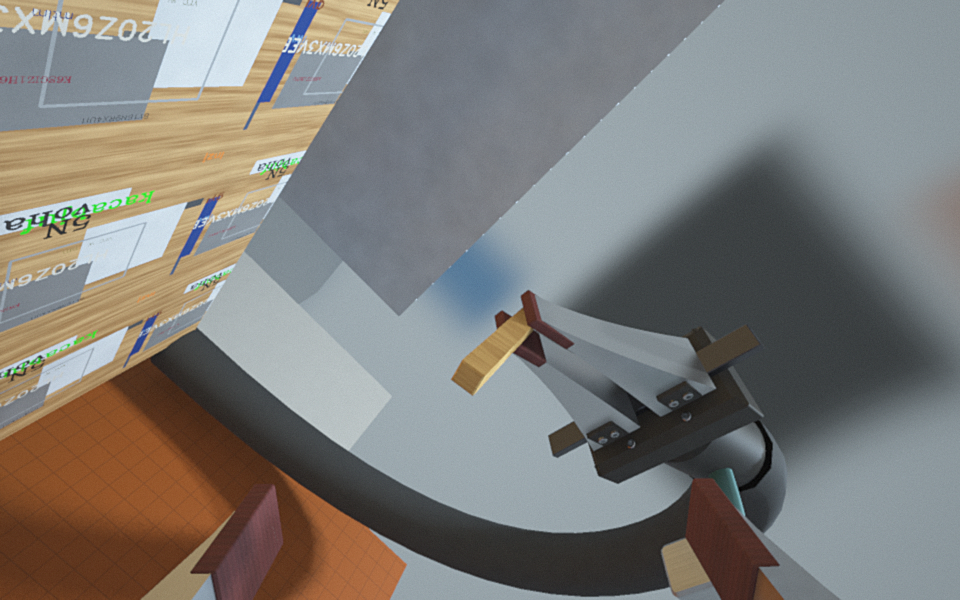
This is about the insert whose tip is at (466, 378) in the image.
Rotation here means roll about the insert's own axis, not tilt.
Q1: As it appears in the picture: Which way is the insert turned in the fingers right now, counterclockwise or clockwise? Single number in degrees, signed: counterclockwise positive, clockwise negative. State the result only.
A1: 20
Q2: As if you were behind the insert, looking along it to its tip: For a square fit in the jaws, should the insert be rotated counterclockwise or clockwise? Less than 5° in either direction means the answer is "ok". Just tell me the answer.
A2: counterclockwise
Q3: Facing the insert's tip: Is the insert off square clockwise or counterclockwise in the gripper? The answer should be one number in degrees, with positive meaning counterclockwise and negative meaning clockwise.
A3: 20
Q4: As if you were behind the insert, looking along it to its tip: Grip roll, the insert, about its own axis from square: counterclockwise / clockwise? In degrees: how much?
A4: clockwise, 20°
